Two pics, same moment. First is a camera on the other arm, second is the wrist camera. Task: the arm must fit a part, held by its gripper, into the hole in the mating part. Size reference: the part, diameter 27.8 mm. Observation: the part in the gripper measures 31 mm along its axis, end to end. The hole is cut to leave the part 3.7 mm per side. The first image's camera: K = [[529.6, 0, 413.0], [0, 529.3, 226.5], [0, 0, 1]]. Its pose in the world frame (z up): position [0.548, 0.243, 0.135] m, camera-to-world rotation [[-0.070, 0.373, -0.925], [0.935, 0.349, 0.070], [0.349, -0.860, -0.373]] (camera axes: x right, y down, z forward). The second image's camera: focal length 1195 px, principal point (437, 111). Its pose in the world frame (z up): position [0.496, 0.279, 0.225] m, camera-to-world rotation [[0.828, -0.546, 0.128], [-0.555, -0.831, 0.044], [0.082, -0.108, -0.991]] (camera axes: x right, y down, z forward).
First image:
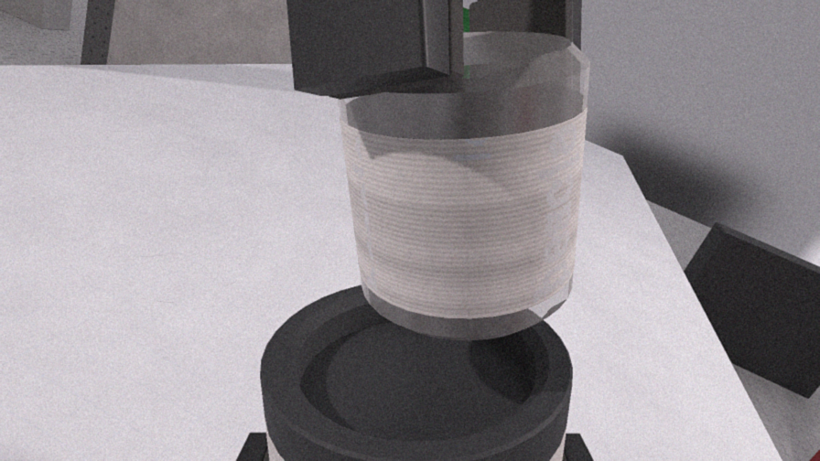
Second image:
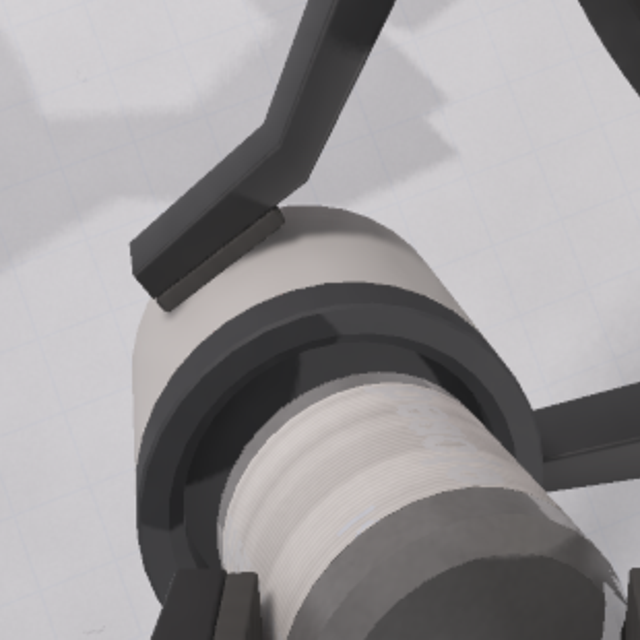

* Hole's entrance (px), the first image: (416, 346)
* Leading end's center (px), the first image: (465, 284)
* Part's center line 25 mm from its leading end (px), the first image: (460, 101)
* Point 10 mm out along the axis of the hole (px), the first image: (417, 285)
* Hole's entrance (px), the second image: (349, 500)
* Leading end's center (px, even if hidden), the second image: (354, 498)
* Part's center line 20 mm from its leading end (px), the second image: (428, 615)
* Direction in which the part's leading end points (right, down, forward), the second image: [-0.37, -0.19, 0.91]
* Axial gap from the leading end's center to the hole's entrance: 12 mm
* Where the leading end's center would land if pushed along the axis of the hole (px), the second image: (334, 444)
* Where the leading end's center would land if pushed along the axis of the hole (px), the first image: (462, 356)
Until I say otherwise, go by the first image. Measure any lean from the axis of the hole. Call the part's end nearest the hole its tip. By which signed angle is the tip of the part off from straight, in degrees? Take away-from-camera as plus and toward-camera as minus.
+6°
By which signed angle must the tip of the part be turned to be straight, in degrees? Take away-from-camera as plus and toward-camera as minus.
-6°
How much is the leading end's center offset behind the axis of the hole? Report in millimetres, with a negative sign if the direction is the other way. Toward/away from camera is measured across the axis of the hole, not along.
-2
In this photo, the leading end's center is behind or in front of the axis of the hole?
In front
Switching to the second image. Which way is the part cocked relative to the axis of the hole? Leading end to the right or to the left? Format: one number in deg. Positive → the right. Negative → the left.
-7
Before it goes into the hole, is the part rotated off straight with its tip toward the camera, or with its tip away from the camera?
It's rotated with its tip toward the camera.
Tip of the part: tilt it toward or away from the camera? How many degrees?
Away, 2°
